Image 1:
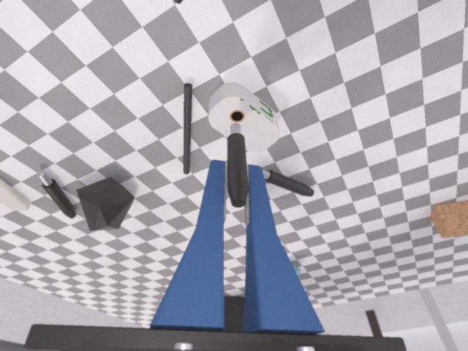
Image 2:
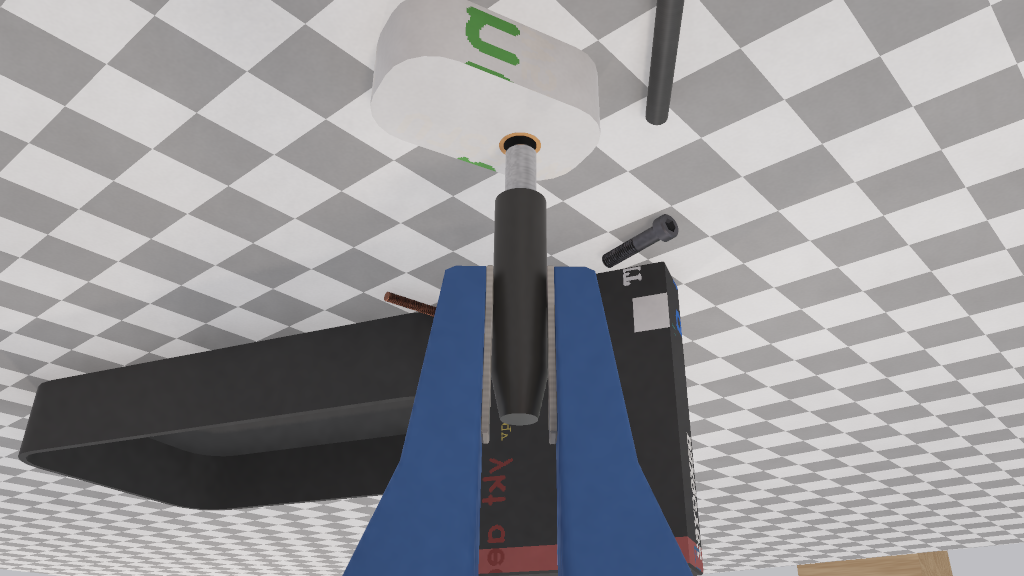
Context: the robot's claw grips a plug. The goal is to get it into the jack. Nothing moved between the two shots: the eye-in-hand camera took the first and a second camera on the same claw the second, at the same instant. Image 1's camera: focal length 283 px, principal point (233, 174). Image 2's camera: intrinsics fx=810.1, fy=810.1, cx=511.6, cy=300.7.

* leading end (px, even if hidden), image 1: (235, 126)
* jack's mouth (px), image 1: (237, 116)
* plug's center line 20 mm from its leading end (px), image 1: (236, 152)
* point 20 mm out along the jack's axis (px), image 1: (238, 141)
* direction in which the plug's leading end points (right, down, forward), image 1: [-0.02, -0.73, 0.68]
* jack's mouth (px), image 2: (520, 145)
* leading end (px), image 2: (521, 150)
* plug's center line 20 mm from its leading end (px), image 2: (520, 247)
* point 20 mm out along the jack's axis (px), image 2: (519, 239)
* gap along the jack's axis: 3.8 mm
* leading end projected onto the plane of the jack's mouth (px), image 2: (521, 133)
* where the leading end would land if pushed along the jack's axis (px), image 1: (235, 121)

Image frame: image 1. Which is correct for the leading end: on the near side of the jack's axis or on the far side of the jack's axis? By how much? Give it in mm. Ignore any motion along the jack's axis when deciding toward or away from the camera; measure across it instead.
3.3 mm to the far side

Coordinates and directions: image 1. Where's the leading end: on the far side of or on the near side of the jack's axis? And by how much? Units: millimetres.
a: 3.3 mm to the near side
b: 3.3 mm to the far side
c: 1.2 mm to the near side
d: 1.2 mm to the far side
b

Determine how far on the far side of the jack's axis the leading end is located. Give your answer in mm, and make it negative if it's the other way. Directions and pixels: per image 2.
-3.5

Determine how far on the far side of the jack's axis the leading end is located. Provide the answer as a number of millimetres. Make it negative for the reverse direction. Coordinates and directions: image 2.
-3.5
